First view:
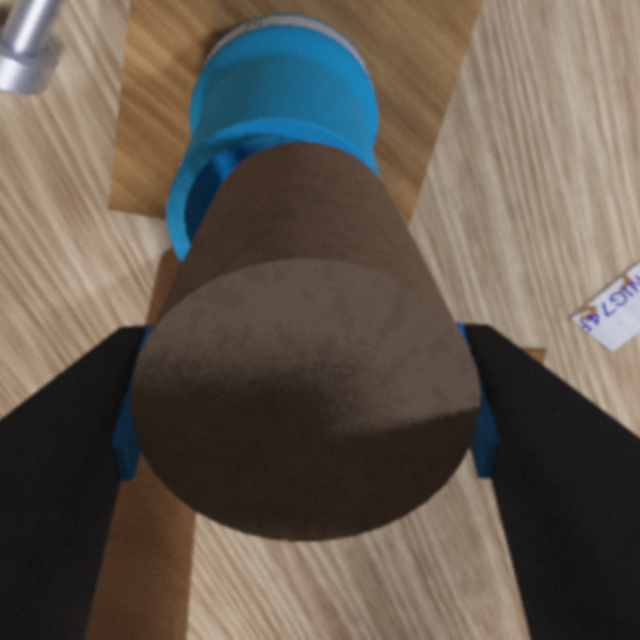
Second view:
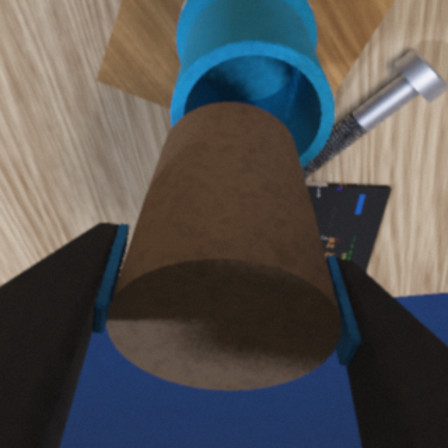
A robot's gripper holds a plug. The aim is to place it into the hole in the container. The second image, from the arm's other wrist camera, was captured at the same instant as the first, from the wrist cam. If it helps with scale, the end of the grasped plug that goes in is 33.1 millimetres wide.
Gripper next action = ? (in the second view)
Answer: Tilt the plug's back end 3.7 deg towards the camera, pivoting on its leading end. Move the plug 0.56 cm right and 0.36 cm towards the camera. Then guide it straight in.
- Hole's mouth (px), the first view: [276, 222]
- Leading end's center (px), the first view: [302, 229]
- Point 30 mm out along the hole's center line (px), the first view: [269, 329]
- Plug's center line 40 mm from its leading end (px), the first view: [305, 401]
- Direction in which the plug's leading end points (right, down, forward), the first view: [0.00, -0.34, 0.94]
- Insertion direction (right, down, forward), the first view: [0.00, -0.40, 0.92]
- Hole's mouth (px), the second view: [252, 119]
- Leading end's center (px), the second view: [229, 158]
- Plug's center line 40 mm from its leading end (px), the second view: [223, 323]
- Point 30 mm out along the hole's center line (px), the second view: [258, 200]
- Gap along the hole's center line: 1.12 cm
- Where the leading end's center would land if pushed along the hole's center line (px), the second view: [229, 132]
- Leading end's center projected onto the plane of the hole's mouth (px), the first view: [301, 198]
